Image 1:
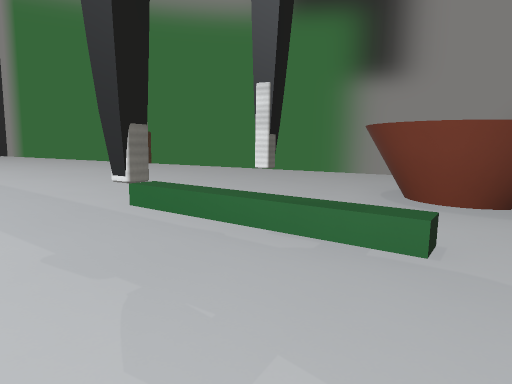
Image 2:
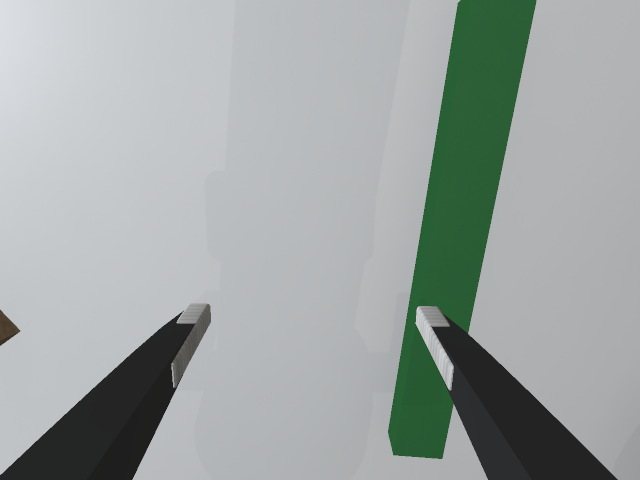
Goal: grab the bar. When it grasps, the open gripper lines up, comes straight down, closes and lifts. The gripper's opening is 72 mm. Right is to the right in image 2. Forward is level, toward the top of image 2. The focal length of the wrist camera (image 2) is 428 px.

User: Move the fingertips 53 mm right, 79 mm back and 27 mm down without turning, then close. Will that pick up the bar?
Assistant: No.

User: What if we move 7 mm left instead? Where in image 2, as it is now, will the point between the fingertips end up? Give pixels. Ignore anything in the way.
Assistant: [295, 314]

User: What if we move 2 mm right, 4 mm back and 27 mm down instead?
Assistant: [319, 295]

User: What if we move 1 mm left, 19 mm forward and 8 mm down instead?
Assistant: [312, 256]

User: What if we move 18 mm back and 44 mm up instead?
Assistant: [313, 450]
